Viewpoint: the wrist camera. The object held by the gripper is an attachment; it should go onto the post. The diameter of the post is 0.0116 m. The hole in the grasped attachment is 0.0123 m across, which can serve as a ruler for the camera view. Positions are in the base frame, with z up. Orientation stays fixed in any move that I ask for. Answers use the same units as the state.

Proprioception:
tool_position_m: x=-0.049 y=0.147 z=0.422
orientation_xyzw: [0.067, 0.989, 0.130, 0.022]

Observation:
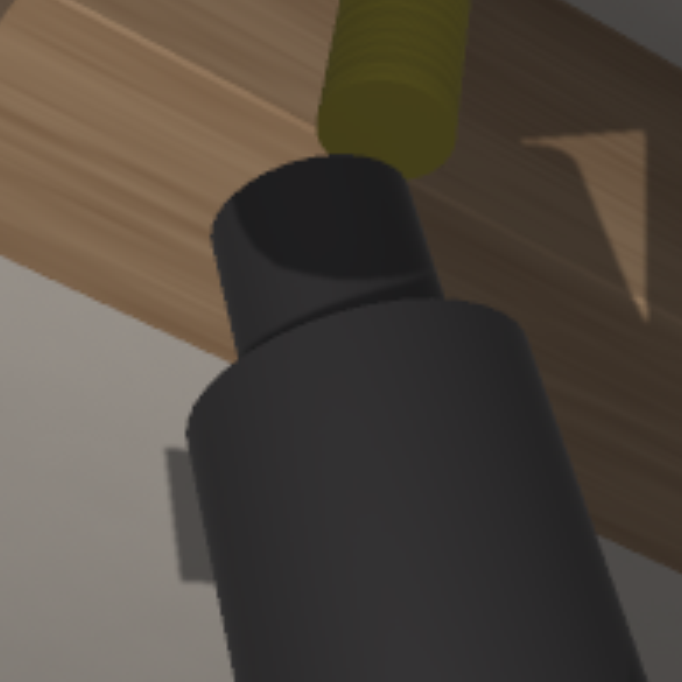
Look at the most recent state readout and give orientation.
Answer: [0.067, 0.989, 0.130, 0.022]

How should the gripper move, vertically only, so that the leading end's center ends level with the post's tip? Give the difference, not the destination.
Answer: x=0.000 y=0.000 z=-0.010
